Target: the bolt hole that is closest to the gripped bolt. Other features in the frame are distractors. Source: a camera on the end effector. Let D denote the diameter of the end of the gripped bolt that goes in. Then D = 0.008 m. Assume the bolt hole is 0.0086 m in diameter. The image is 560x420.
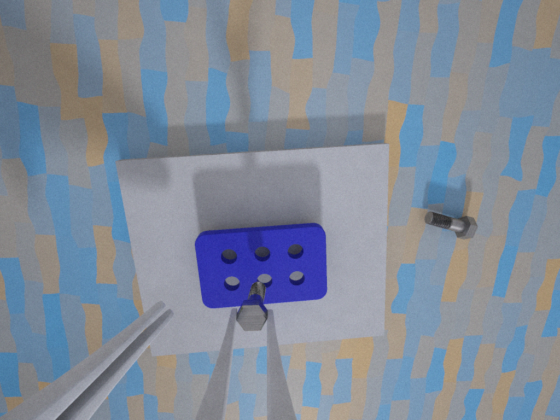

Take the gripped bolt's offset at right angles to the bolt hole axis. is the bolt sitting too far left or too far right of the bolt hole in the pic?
too far left

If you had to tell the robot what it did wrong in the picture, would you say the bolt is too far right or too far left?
I'd say it's too far left.

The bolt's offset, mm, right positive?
-3 mm

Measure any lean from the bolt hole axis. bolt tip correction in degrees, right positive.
-6

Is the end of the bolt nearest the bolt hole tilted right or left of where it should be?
right

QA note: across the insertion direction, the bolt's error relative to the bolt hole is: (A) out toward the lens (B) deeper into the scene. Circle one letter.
A

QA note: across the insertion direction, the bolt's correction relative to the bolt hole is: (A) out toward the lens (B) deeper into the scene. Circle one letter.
B

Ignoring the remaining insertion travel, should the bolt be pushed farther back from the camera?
Yes.
